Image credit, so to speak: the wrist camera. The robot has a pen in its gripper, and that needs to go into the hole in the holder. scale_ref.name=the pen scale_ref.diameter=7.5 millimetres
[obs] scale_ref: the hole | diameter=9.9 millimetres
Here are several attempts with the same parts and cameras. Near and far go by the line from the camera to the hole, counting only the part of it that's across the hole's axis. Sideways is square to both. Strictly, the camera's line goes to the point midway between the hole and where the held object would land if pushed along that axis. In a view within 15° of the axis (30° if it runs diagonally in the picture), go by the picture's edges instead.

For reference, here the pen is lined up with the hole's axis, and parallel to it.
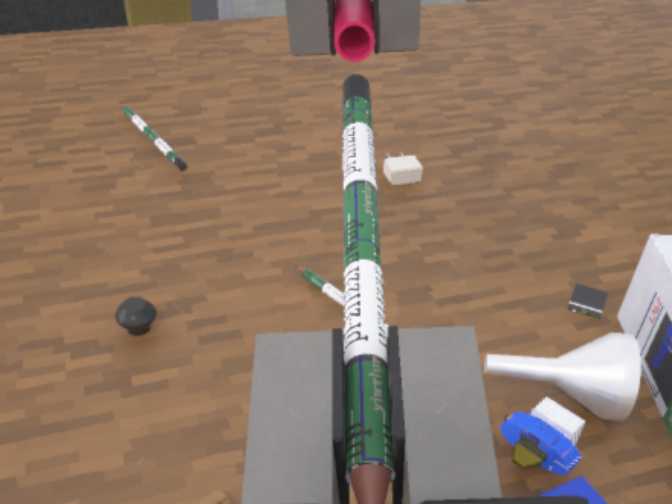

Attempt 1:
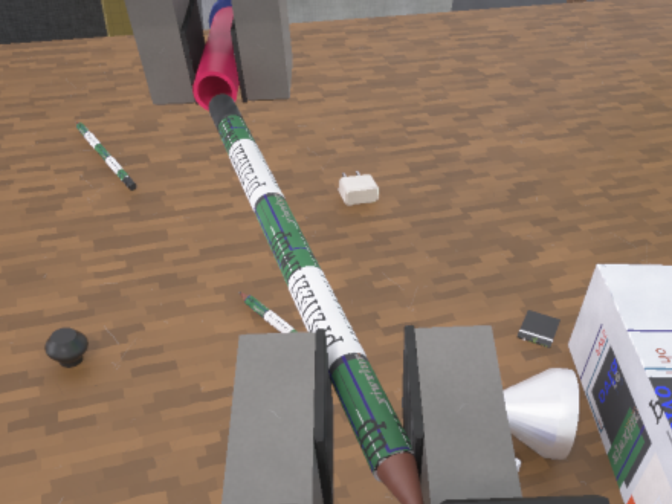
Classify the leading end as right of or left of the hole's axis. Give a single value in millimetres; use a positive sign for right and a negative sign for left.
3

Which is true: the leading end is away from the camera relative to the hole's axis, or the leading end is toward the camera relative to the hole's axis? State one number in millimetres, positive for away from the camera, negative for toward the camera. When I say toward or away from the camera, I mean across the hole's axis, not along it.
-2

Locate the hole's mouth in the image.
(214, 92)

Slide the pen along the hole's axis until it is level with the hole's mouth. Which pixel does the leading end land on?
(225, 90)

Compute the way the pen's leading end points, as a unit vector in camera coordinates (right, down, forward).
[-0.33, -0.67, 0.66]

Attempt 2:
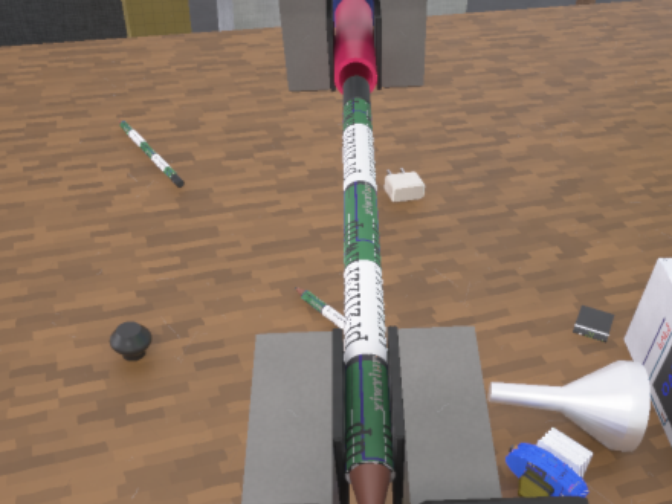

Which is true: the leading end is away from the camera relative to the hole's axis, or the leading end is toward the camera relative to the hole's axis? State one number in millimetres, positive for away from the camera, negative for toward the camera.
-2

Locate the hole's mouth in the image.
(355, 78)

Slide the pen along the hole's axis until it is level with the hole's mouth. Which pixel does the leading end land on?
(355, 72)

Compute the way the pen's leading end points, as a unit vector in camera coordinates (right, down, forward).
[-0.01, -0.73, 0.68]

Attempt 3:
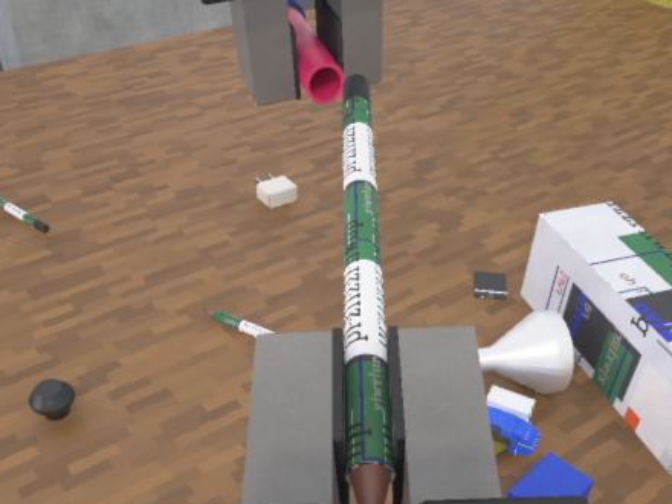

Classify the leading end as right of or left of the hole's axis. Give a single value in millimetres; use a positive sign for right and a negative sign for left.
4

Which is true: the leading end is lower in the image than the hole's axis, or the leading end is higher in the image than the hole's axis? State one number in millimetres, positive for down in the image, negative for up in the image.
-6

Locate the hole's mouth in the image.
(325, 83)

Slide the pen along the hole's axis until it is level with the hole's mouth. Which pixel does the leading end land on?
(338, 61)

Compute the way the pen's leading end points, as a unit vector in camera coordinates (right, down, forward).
[-0.01, -0.73, 0.68]

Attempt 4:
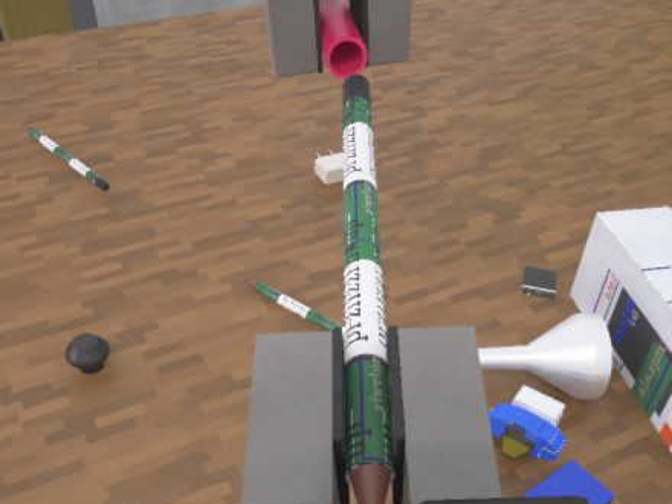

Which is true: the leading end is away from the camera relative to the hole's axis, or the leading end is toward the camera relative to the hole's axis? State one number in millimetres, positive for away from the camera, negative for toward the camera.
1

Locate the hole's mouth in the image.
(346, 58)

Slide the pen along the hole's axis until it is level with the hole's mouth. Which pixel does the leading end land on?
(347, 62)

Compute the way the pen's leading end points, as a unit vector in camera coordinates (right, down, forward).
[-0.01, -0.73, 0.68]

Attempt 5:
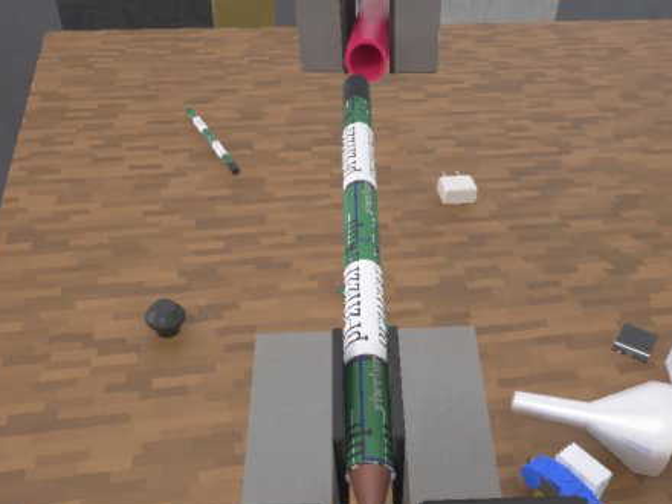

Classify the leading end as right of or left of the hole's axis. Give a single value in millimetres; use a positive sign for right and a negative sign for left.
-1

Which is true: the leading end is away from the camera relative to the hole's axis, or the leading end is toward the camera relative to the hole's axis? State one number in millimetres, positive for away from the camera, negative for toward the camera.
2

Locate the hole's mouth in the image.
(366, 60)

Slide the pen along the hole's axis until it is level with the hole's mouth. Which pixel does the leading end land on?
(360, 67)

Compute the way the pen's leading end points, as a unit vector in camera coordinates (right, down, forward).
[-0.01, -0.73, 0.68]

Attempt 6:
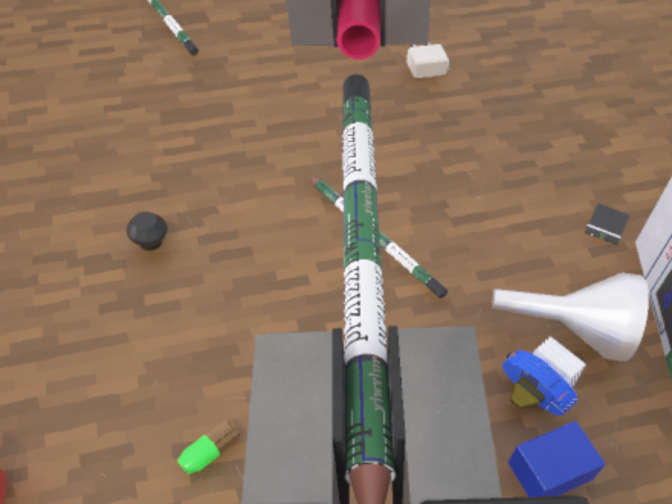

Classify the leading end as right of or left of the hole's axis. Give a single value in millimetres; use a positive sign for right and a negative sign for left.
0

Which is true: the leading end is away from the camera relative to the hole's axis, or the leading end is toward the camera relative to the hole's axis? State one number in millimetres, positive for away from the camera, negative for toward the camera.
2

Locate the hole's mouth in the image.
(358, 40)

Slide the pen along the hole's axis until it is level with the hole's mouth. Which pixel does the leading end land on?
(358, 46)

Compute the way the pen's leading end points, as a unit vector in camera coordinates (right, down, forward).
[-0.01, -0.73, 0.68]

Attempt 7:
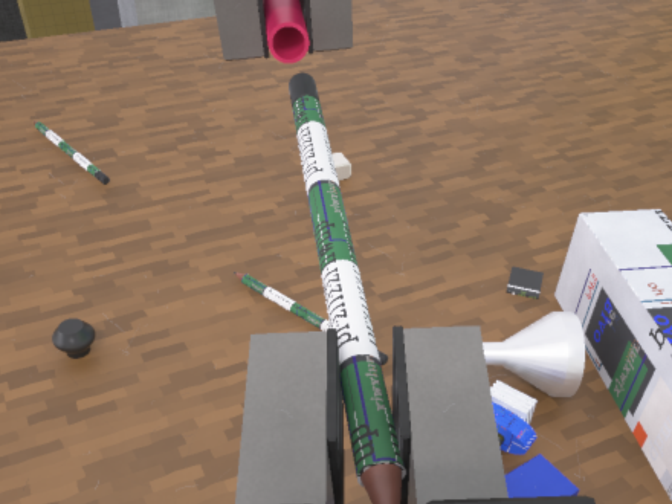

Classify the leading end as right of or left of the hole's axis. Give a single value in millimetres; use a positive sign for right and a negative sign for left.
1

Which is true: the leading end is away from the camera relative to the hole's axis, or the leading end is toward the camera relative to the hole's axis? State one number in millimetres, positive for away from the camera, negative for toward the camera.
0

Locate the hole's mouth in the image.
(288, 43)

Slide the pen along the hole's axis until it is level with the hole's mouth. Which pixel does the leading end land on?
(293, 42)

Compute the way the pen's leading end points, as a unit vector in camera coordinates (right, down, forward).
[-0.14, -0.73, 0.66]
